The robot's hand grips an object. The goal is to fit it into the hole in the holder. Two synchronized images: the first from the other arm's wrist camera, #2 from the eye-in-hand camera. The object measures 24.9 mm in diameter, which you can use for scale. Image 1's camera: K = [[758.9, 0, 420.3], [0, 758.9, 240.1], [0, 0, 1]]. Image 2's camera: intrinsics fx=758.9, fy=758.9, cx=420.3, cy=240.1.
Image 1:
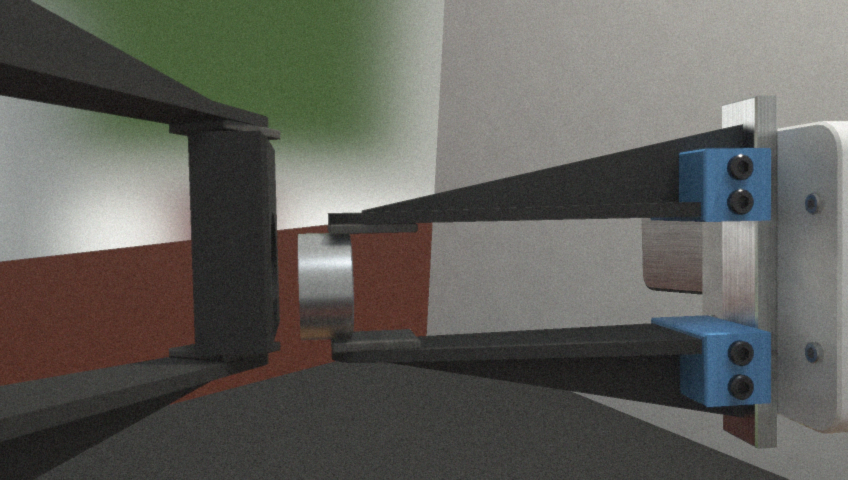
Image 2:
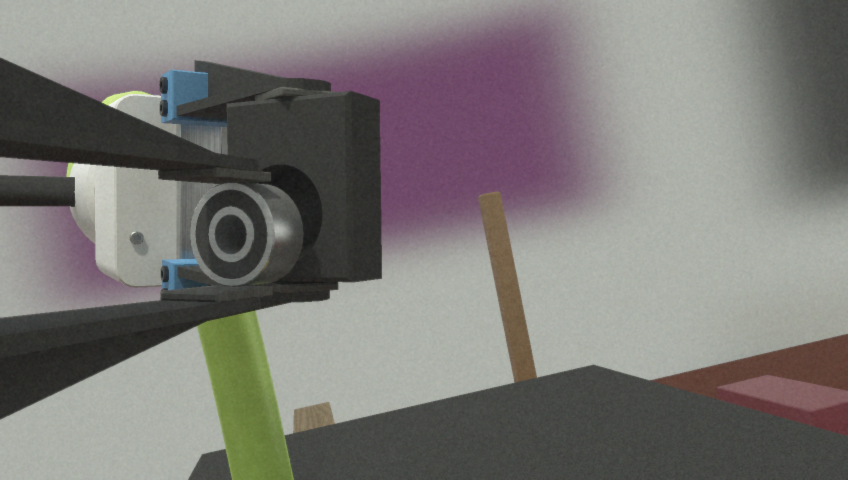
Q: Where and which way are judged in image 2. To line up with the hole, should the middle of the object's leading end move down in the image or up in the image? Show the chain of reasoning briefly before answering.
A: Leading end at (261, 233), hole at (279, 214)
Gap along the axis ≈ 5.8 mm
Pushed straight in, it lands at (275, 233)
Its miss has a component of 19.0 px down in the image
Scale that way ≈ 3.9 px/mm
Offset = 19.0 / 3.9 = 4.9 mm
Answer: up

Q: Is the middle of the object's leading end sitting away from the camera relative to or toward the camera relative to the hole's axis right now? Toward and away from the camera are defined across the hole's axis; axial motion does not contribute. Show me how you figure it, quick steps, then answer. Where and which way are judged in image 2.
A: Image 2: leading end at (261, 233), hole at (279, 214)
Image 1: leading end at (299, 286), hole at (274, 266)
Let g be the gap along the axis, d the offset away from image 2's camera, and s the offset downward in image 2
s ≈ 4.9 mm
In image 2 it looks 4.3 mm out along the axis: 0.58 g + 0.81 d - 0.02 s = 4.3
In image 1 it looks 5.8 mm out along the axis: 1.0 g - 0.05 d = 5.8
Solving: g = 5.9 mm, d = 1.2 mm
Answer: away
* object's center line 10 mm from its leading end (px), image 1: (342, 285)
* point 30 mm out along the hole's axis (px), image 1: (401, 262)
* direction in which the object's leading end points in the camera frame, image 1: [-0.99, 0.03, -0.14]
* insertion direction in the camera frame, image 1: [-0.99, 0.03, -0.14]
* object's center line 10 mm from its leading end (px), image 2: (235, 234)
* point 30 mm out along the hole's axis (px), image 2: (199, 212)
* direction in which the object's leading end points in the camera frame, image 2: [0.42, -0.02, 0.91]
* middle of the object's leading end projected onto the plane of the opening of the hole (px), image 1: (274, 287)

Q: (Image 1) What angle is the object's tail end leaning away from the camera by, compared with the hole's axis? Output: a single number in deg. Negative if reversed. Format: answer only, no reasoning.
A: 0
